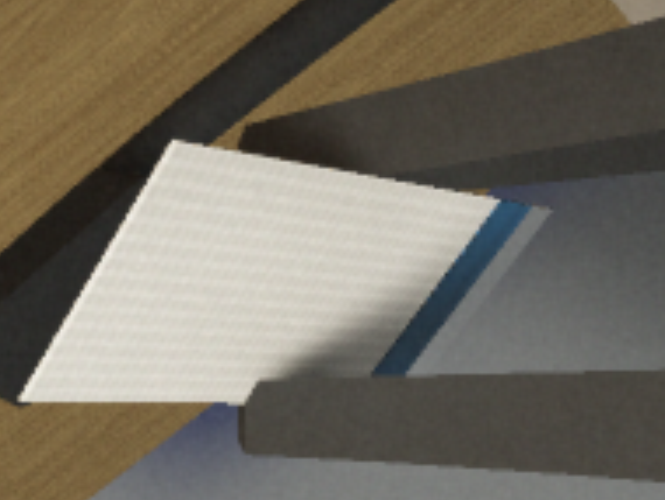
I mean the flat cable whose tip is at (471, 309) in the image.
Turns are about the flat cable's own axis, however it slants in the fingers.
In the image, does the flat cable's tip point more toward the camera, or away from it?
Away
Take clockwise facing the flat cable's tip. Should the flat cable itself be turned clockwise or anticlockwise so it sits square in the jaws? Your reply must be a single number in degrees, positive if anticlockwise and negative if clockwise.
-31
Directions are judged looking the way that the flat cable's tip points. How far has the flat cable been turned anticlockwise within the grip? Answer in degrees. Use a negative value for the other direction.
-31
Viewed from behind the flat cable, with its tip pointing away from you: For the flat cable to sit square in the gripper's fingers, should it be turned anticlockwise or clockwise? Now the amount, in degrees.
31° anticlockwise
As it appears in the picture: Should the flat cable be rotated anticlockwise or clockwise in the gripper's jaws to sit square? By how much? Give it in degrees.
31° anticlockwise
